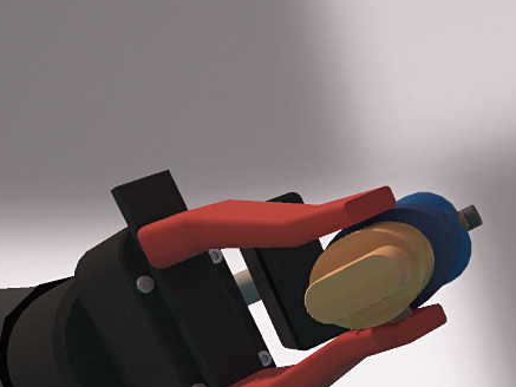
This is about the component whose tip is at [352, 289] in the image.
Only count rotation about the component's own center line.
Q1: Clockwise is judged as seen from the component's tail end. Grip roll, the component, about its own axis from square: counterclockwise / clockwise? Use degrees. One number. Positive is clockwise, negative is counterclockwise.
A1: 4
